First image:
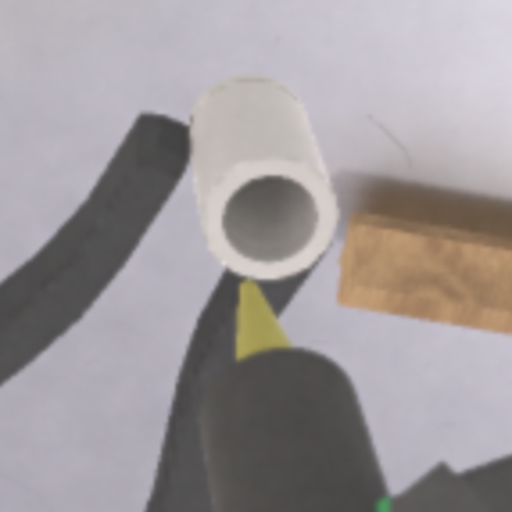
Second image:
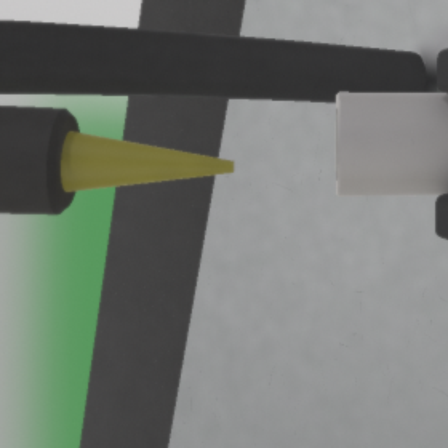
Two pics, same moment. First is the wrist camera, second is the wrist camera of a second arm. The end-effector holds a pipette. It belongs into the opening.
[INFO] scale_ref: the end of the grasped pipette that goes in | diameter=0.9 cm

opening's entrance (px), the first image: (270, 219)
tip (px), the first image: (248, 287)
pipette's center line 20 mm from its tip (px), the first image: (273, 389)
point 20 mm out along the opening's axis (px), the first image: (290, 299)
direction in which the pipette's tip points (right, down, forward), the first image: [-0.14, -0.41, 0.90]
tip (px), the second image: (234, 166)
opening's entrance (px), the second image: (336, 144)
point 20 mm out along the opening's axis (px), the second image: (205, 145)
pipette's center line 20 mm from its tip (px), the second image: (94, 162)
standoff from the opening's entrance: 15.4 mm
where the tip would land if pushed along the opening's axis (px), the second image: (336, 166)
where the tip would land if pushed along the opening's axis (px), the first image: (235, 226)

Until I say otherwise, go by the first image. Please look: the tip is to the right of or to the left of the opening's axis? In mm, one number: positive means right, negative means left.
-4.2

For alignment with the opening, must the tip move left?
no

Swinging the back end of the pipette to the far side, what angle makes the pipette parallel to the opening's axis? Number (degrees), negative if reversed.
-3

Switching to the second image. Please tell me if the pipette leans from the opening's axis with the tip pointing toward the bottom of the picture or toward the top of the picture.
down
